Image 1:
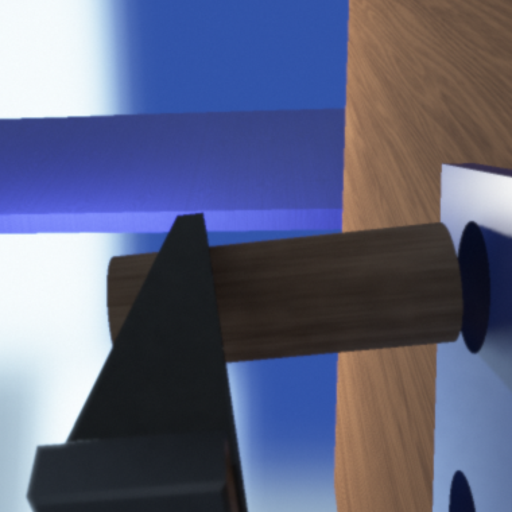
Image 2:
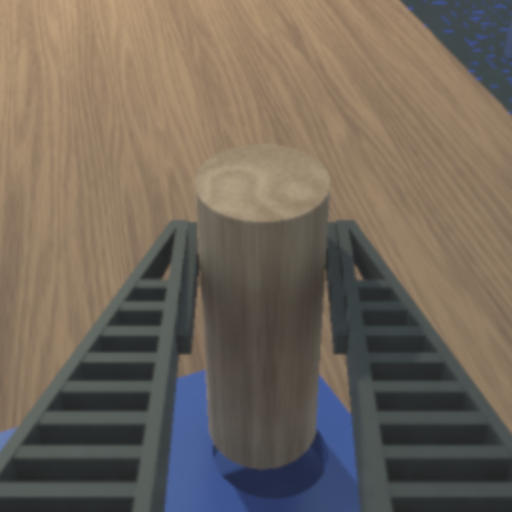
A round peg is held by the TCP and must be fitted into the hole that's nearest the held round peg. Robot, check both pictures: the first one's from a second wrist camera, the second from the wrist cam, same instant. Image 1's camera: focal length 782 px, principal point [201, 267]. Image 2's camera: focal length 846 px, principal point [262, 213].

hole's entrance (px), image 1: [471, 287]
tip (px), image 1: [446, 281]
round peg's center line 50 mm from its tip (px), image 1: [175, 308]
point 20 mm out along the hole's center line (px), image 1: [357, 288]
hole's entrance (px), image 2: [270, 450]
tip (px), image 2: [262, 423]
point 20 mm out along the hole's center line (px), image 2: [277, 379]
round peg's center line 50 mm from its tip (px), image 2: [262, 232]
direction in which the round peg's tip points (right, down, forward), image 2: [0.00, 0.80, 0.60]
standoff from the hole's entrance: 3.5 mm
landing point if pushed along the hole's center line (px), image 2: [261, 435]
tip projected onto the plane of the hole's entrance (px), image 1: [465, 281]
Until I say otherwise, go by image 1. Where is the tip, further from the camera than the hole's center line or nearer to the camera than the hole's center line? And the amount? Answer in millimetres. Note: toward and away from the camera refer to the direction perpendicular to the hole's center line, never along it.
further, 4.2 mm
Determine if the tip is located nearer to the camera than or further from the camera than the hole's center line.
further
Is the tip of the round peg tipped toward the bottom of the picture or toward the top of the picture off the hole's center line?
up
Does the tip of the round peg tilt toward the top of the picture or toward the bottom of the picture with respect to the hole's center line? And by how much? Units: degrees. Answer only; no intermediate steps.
up, 5°
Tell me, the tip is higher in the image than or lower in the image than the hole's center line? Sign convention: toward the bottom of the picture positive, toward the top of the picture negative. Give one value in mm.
-1.0
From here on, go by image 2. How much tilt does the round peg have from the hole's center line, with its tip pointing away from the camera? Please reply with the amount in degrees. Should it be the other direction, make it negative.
+4
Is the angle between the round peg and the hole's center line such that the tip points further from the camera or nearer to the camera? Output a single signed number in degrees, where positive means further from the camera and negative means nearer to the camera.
+4
